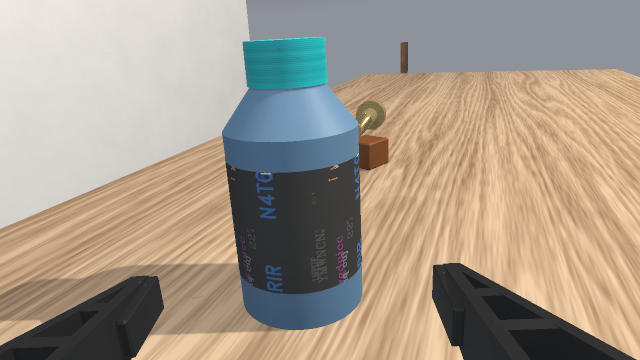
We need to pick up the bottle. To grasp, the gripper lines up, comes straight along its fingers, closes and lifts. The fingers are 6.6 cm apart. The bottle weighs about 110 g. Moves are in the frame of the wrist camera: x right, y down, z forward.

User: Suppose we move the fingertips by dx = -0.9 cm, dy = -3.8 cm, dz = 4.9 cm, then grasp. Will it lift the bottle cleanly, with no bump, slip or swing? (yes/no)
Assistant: yes

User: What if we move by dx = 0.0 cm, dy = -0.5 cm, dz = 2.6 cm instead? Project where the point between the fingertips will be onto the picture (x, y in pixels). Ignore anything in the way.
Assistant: (300, 250)

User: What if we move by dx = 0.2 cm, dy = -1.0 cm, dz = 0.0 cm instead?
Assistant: (306, 246)
